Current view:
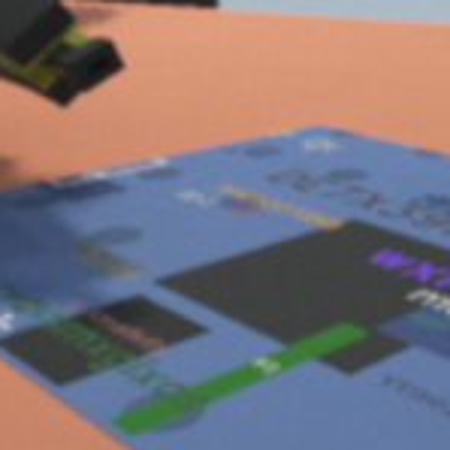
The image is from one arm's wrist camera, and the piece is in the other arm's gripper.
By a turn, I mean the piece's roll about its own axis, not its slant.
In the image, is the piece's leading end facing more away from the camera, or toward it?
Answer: toward

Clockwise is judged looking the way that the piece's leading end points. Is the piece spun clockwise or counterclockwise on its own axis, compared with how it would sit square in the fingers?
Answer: counterclockwise
